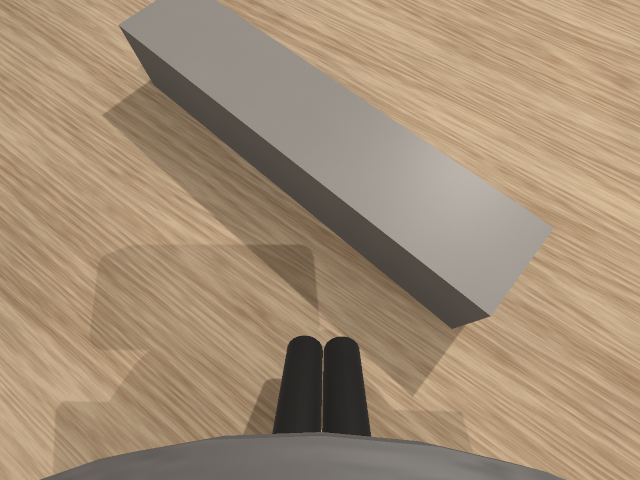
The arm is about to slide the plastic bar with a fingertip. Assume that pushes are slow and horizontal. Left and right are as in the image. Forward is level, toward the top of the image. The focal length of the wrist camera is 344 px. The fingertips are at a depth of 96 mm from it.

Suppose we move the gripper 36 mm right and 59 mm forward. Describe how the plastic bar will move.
It slides, and turns counterclockwise by about 25° (seen from above).

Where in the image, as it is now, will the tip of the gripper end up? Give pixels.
(430, 167)

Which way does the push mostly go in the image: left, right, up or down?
up

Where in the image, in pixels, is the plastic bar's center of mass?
(308, 140)

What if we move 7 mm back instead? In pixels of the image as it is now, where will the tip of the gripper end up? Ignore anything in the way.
(323, 378)

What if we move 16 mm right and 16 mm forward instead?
(378, 292)

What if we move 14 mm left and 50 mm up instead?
(226, 329)

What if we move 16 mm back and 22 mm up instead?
(323, 425)
